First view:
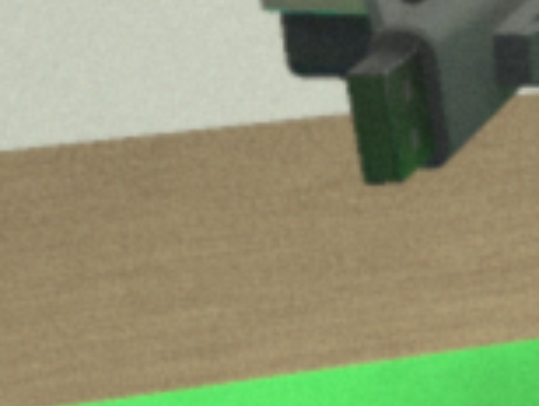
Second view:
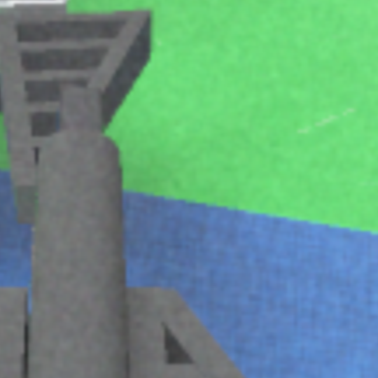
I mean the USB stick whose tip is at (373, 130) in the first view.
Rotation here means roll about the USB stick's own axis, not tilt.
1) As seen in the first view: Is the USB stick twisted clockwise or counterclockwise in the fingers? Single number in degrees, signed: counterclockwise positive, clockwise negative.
4
